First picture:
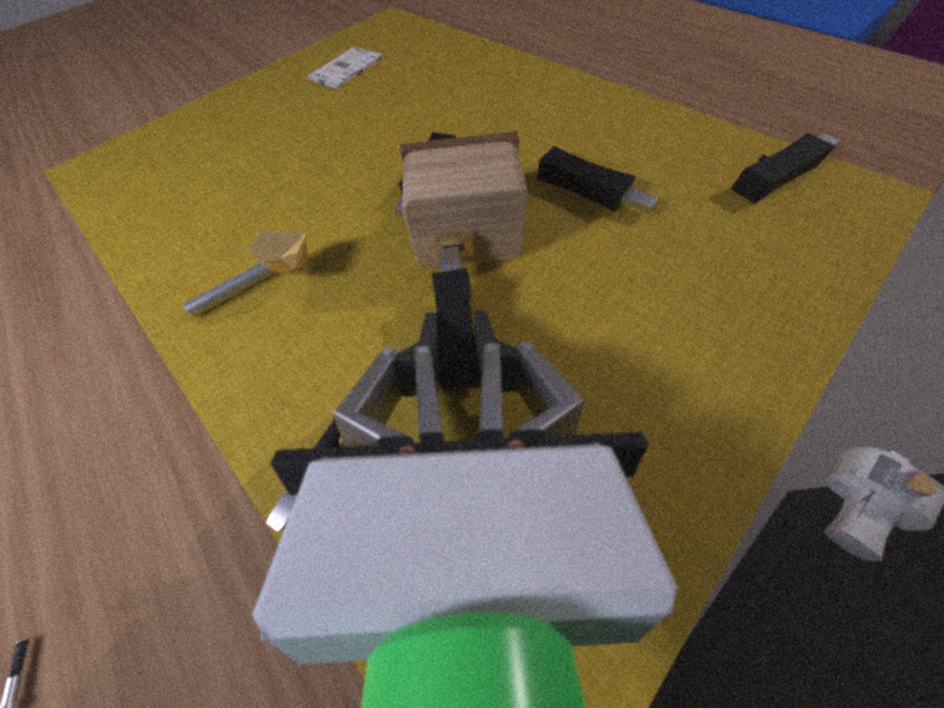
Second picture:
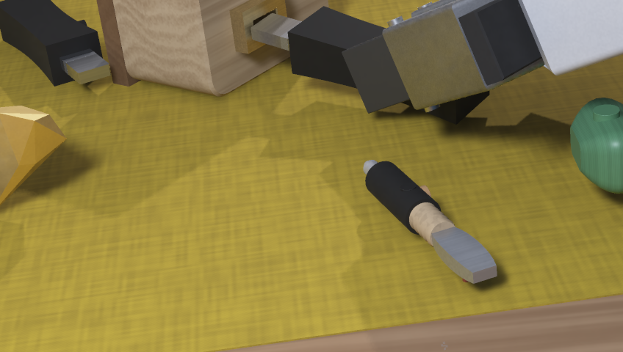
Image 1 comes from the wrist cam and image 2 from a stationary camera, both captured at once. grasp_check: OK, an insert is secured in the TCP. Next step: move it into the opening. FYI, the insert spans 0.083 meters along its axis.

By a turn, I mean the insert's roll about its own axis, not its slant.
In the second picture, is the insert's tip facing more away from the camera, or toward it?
away

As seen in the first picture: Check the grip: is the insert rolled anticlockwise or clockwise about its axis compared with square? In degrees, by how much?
anticlockwise, 9°

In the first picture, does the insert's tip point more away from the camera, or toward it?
away

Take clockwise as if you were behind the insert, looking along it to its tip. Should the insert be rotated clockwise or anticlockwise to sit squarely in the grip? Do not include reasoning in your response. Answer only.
clockwise
